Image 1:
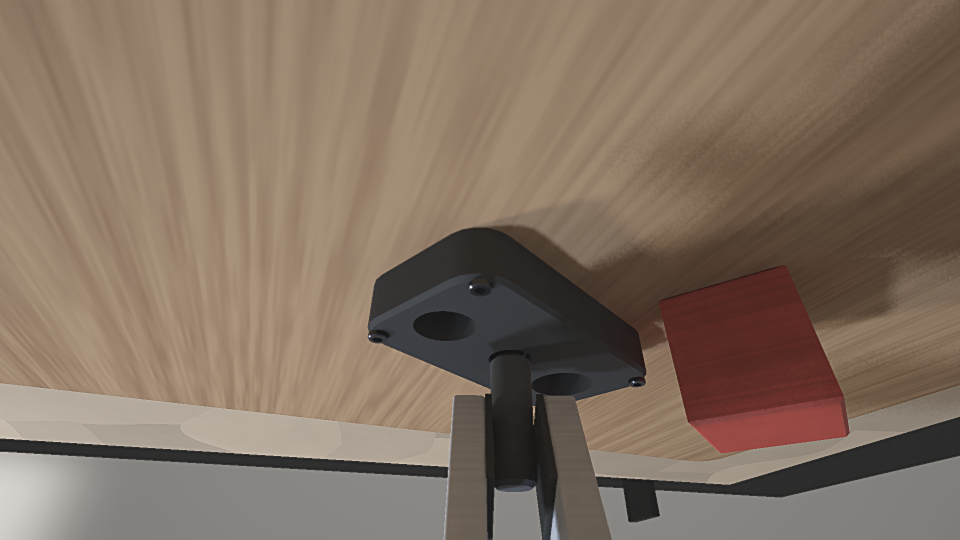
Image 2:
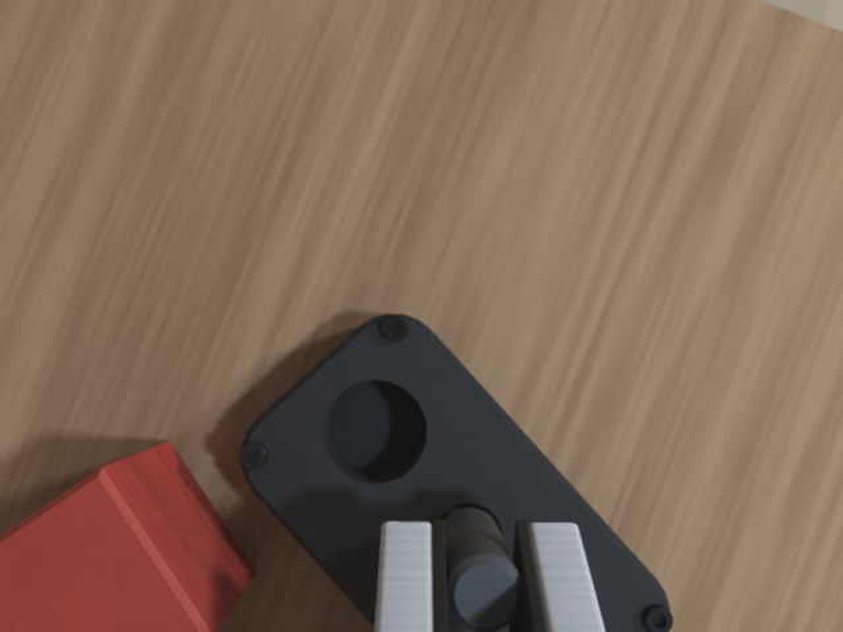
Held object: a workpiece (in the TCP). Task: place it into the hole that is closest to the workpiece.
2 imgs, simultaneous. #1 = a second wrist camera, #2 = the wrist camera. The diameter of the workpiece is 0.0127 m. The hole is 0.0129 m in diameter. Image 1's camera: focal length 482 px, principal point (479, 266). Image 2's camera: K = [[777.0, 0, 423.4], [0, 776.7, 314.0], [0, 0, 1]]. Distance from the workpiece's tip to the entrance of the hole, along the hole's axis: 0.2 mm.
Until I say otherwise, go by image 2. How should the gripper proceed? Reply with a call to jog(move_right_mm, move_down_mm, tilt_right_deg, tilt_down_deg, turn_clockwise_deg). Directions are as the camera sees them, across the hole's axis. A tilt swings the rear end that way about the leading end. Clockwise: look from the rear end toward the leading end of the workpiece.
jog(0.1, 0.0, 0, 0, 0)
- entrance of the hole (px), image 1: (510, 359)
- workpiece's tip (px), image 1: (510, 359)
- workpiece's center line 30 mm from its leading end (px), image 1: (513, 457)
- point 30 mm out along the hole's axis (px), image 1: (513, 456)
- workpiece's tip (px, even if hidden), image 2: (468, 536)
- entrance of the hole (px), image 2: (468, 536)
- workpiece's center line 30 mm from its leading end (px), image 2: (481, 580)
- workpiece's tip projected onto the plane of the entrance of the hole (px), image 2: (468, 536)
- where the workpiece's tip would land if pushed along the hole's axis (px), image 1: (510, 359)
